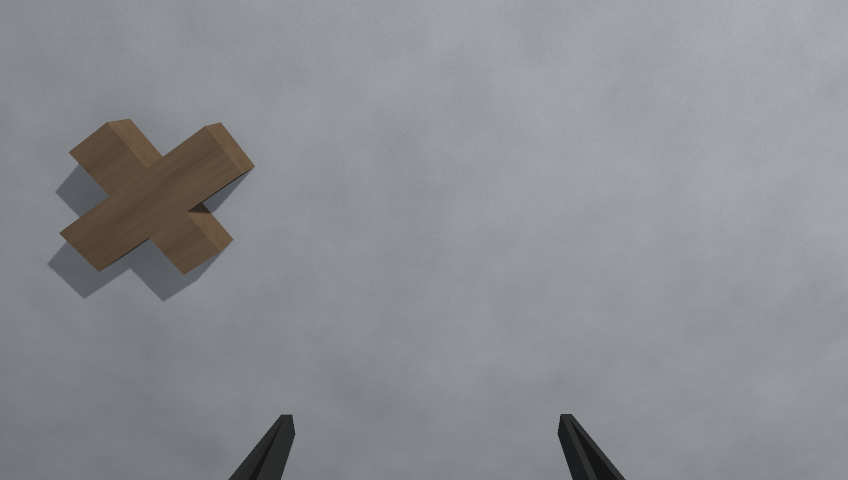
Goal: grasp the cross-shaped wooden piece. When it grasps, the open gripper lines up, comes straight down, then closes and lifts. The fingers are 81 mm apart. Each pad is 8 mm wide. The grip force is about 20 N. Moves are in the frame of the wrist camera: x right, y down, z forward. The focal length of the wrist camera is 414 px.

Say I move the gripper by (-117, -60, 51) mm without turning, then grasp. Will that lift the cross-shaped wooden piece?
Yes.

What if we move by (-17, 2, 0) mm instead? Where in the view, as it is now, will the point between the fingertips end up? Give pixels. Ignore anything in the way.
(369, 430)
